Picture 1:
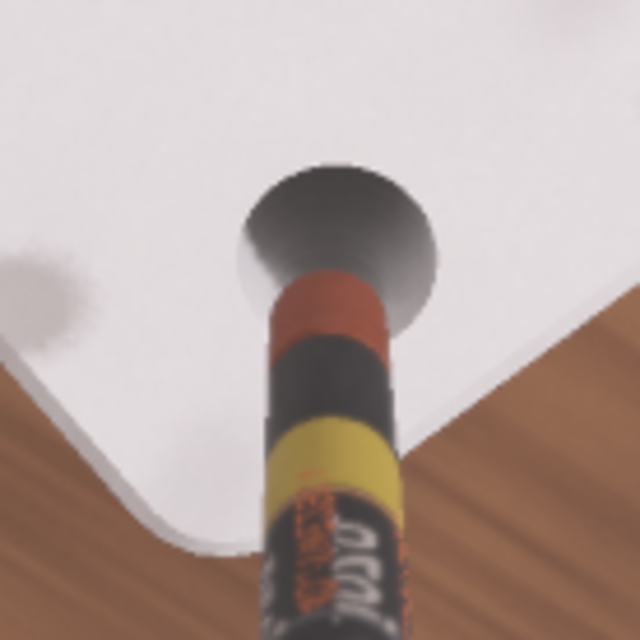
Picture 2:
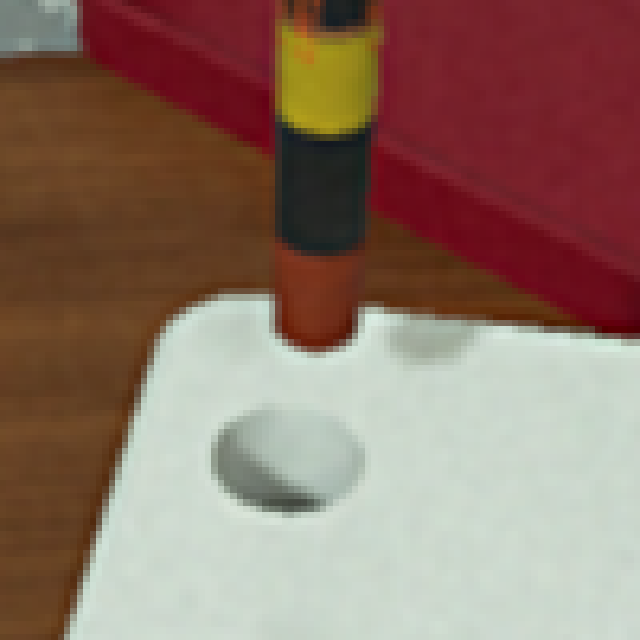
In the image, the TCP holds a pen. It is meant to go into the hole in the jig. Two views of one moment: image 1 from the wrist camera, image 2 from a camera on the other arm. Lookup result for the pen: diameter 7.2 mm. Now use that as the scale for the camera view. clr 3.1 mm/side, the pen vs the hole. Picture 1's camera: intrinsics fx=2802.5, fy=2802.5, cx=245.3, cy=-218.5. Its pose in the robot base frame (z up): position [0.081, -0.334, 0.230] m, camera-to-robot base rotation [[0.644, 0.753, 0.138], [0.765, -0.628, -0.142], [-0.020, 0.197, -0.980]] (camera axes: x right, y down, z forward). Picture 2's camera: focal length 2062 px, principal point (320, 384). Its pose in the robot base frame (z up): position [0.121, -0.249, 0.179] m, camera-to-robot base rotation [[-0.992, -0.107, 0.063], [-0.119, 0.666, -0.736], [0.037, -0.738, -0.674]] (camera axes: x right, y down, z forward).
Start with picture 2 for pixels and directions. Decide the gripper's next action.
It's lined up and straight, so push it straight in.
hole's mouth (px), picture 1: (336, 260)
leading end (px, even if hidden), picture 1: (328, 320)
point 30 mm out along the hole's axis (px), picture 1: (343, 456)
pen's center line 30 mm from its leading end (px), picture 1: (333, 550)
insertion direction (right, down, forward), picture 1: [0.02, -0.20, 0.98]
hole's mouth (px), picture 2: (287, 458)
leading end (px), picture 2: (315, 332)
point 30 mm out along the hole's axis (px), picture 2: (297, 177)
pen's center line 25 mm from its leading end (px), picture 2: (327, 72)
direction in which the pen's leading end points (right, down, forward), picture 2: [-0.04, 0.74, 0.67]
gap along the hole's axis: 15.2 mm
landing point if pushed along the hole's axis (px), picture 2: (309, 466)
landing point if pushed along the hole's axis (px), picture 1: (326, 231)
